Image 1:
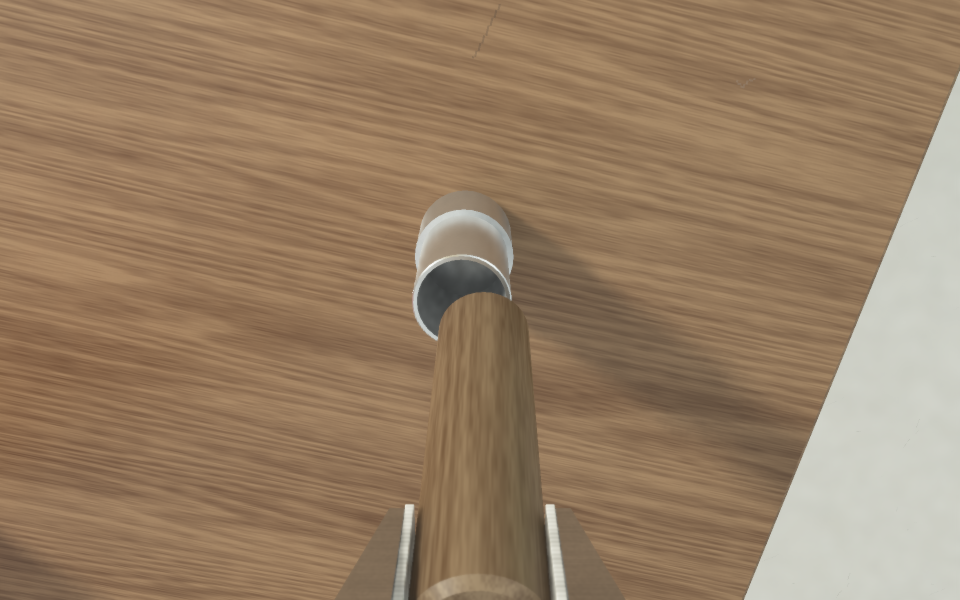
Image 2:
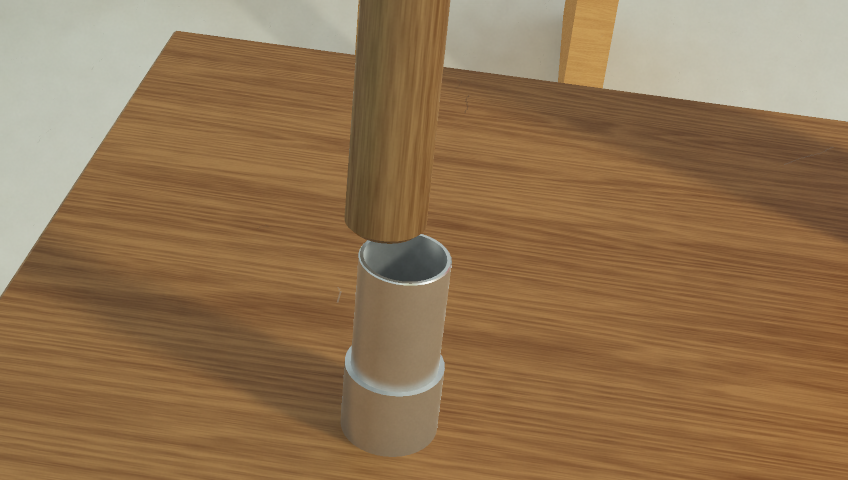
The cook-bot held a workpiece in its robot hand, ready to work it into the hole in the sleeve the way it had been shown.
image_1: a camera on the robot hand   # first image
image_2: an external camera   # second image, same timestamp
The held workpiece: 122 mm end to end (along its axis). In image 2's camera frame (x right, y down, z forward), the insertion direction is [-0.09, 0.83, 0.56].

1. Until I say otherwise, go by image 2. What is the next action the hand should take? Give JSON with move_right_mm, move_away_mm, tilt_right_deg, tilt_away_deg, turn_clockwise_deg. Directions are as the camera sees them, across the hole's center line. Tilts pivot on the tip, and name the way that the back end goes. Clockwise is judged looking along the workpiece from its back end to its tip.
{"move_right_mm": 7.4, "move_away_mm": -4.8, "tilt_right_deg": 0, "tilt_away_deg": -4, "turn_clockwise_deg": 0}
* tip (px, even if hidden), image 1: (483, 330)
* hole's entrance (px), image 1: (461, 302)
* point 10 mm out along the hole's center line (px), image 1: (461, 314)
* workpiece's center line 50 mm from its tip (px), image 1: (482, 420)
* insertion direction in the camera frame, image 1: [0.00, -0.35, 0.94]
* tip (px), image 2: (385, 226)
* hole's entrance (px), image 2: (405, 256)
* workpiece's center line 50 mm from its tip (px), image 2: (397, 83)
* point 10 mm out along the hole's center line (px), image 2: (407, 231)
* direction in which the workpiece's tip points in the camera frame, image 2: [-0.09, 0.87, 0.49]
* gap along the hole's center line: 8 mm
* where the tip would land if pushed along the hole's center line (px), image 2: (383, 246)
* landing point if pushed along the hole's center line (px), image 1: (483, 320)
